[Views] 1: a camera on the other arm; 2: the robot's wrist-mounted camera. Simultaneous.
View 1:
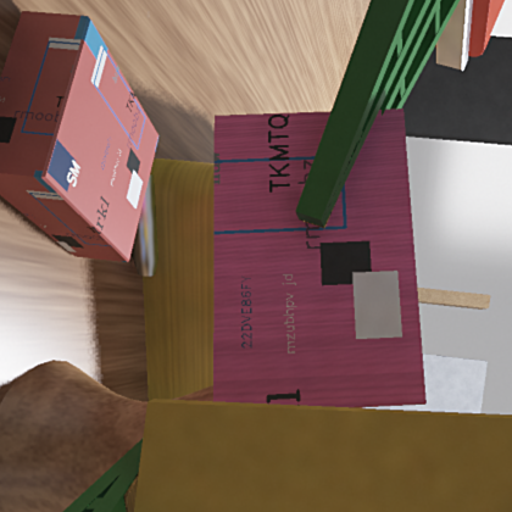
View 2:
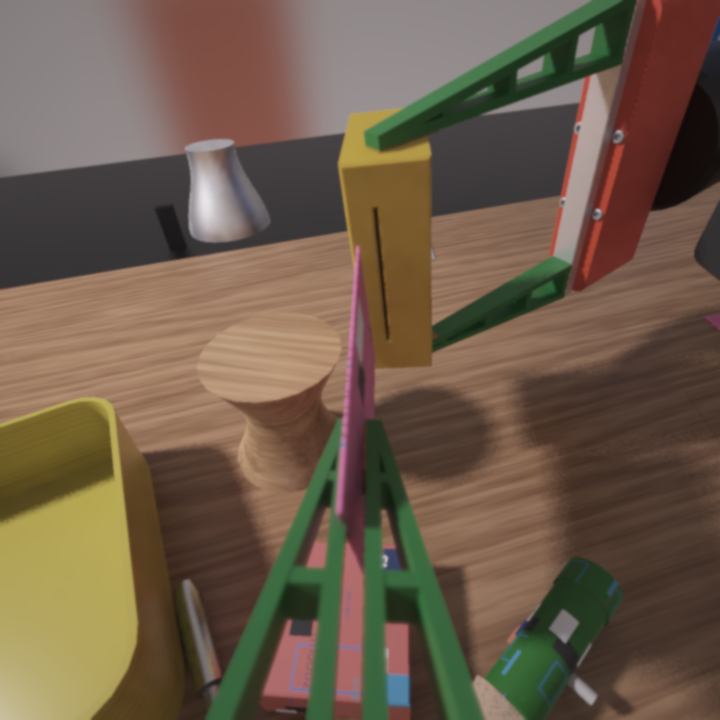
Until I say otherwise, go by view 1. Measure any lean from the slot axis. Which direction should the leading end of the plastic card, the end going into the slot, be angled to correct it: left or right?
left
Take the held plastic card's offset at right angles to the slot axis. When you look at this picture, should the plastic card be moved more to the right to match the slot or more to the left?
right
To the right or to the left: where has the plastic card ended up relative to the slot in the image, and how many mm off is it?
To the left, 8.7 mm
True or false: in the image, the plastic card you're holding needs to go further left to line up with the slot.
False
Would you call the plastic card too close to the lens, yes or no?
No
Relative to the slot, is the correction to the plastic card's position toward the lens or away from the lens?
Toward the lens
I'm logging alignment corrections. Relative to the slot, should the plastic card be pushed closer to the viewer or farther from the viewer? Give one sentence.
It should be pushed closer to the viewer.
